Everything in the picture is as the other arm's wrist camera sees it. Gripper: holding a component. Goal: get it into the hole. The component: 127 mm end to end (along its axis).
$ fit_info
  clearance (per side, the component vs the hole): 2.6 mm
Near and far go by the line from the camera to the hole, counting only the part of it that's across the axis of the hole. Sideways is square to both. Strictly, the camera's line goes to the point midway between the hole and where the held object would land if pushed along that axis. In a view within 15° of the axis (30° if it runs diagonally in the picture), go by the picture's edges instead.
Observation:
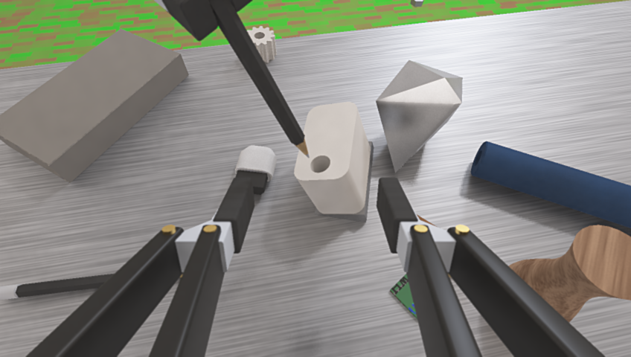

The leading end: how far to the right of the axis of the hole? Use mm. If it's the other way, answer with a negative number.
-4.0
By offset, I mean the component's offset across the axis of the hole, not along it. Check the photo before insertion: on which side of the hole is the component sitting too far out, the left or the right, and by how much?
The left, 4.0 mm
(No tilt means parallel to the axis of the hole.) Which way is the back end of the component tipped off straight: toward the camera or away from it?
The back end is tipped toward the camera.
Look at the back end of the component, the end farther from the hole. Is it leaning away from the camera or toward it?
Toward it
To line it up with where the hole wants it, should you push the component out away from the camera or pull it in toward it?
Push out
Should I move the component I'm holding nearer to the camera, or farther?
I should move it farther.
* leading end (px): (308, 157)
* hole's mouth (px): (320, 163)
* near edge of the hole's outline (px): (324, 171)
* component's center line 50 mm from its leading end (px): (272, 95)
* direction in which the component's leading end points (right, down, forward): [0.31, 0.51, 0.80]
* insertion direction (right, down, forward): [0.32, 0.54, 0.77]
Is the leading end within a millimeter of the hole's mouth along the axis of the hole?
no
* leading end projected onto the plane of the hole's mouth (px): (319, 175)
